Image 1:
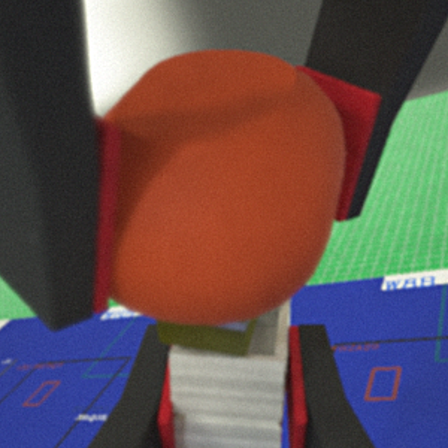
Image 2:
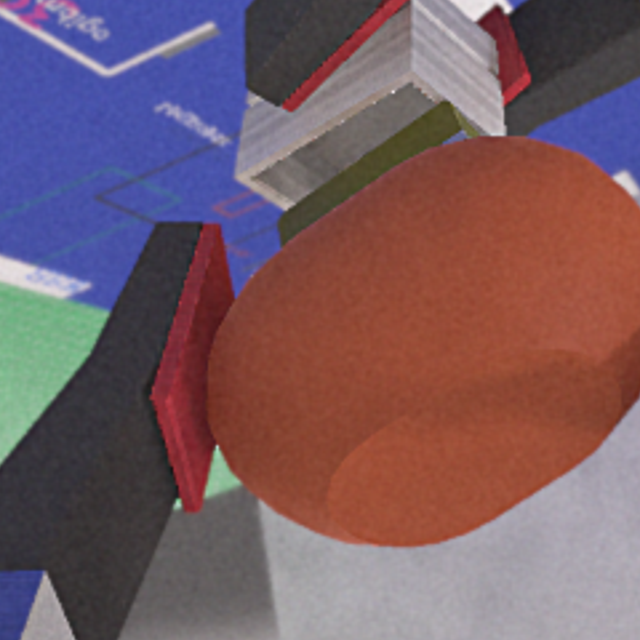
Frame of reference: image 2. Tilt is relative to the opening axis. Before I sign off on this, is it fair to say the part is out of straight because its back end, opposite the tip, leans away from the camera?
No
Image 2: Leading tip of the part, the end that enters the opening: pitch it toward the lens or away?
Toward the lens
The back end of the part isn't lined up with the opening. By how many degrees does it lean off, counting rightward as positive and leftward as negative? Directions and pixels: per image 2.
+12°
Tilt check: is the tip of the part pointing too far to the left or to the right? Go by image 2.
left
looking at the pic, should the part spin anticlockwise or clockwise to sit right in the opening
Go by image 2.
anticlockwise
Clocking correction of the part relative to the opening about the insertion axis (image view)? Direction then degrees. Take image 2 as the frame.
CCW 7 deg
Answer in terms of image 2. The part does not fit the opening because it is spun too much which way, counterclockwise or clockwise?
clockwise
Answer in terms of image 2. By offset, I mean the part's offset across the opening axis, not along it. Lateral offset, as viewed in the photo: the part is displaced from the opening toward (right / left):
Right
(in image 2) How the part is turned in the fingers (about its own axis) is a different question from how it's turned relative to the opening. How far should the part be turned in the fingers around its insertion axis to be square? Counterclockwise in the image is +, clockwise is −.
-32°
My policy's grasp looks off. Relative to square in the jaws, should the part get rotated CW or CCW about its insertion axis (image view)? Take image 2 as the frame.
CW
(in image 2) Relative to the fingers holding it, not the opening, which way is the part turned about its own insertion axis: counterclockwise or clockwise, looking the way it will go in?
Counterclockwise
